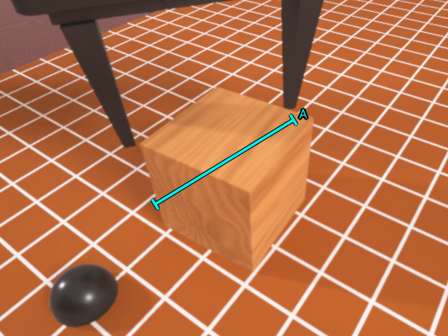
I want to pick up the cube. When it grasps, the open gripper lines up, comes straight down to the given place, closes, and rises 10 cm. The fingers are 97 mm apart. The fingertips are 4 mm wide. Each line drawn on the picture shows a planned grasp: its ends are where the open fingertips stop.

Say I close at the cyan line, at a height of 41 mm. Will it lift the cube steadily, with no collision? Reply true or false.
true
